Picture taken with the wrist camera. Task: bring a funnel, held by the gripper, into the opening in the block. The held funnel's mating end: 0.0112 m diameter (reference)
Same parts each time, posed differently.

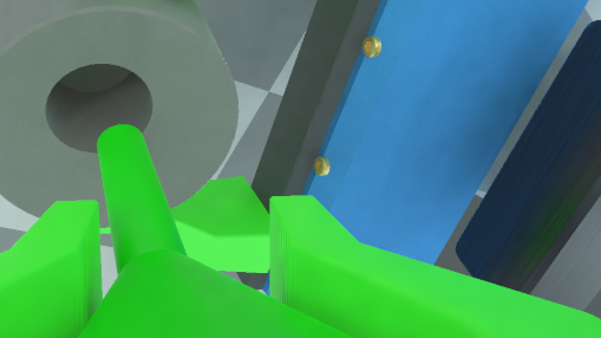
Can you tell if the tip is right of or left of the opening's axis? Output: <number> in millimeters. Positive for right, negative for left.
2.8
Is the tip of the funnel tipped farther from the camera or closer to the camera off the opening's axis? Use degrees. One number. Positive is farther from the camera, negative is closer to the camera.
-3
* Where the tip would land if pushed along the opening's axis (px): (118, 134)
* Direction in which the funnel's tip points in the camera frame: [-0.23, -0.58, 0.78]
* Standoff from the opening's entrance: 2.9 mm

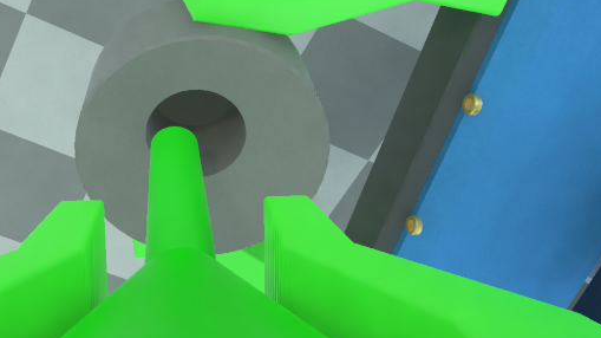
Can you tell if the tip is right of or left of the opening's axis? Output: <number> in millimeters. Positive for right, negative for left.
-4.2
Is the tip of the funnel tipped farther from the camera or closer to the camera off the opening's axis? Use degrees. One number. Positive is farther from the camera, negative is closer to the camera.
-7
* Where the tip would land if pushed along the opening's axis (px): (174, 132)
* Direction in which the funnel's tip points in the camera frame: [-0.04, -0.56, 0.83]
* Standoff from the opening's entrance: 5.2 mm

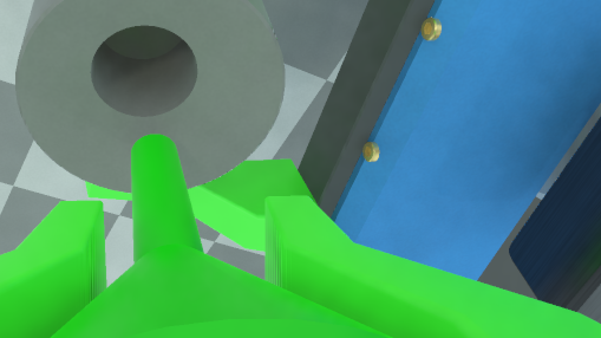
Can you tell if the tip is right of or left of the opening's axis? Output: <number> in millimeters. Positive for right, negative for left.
1.1
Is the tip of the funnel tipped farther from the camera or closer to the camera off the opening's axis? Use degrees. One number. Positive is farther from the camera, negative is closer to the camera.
4
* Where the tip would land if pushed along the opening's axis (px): (153, 135)
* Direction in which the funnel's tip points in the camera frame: [-0.11, -0.50, 0.86]
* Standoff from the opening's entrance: 5.9 mm

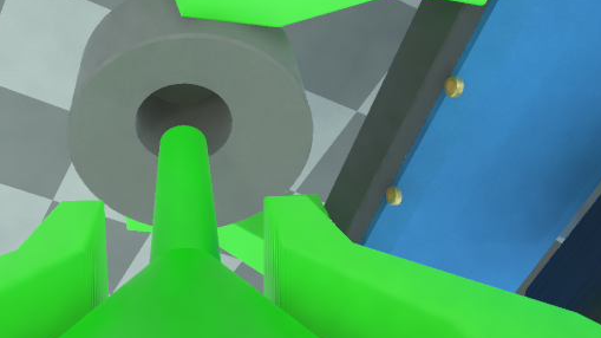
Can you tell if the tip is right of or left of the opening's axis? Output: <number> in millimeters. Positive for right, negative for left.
-0.1
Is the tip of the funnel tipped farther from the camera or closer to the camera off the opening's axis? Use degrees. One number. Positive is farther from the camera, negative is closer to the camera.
0
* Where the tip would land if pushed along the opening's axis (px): (182, 115)
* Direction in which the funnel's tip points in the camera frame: [-0.01, -0.56, 0.83]
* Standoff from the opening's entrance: 9.7 mm

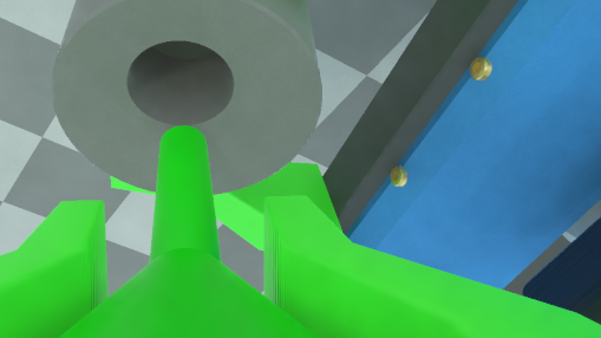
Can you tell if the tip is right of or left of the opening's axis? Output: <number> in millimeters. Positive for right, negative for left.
1.5
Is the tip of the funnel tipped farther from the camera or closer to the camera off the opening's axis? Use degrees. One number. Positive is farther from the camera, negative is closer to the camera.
6
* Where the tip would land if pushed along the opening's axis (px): (184, 128)
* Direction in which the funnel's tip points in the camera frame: [0.00, -0.56, 0.83]
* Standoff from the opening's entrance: 4.6 mm

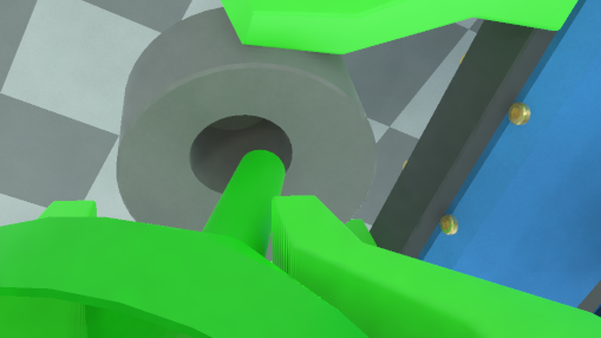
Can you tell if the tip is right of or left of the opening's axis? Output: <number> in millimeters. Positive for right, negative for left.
3.7
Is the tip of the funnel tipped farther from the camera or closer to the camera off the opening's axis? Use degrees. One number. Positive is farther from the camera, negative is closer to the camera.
15
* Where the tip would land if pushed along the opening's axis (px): (261, 165)
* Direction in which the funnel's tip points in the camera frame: [0.29, -0.37, 0.88]
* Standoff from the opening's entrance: 1.7 mm

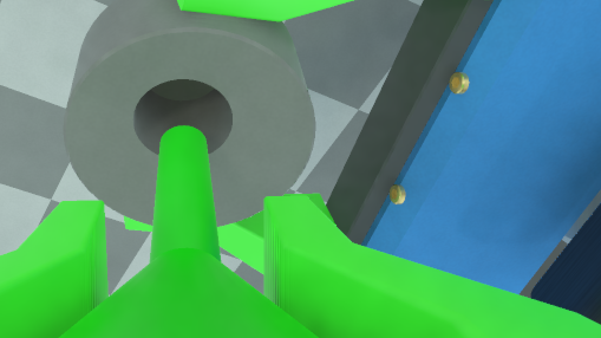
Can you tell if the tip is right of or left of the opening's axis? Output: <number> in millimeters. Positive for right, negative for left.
0.0
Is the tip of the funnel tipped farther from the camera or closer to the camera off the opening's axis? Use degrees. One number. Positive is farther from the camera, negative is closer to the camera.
0
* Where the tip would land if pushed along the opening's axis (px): (183, 121)
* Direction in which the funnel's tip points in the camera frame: [0.00, -0.56, 0.83]
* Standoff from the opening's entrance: 7.5 mm

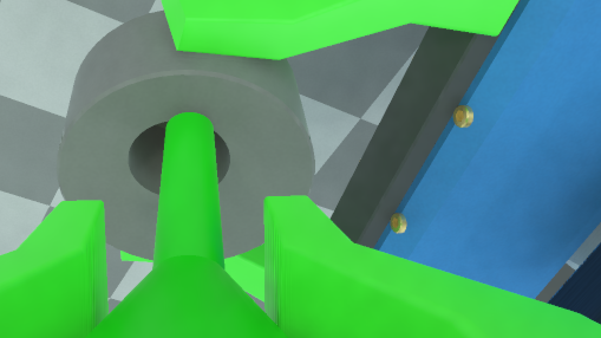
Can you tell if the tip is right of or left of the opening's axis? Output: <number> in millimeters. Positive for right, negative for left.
2.1
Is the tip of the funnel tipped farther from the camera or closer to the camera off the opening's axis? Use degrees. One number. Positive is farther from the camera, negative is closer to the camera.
-6
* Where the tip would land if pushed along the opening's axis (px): (189, 127)
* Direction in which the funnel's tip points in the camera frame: [0.02, -0.67, 0.74]
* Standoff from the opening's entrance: 0.6 mm
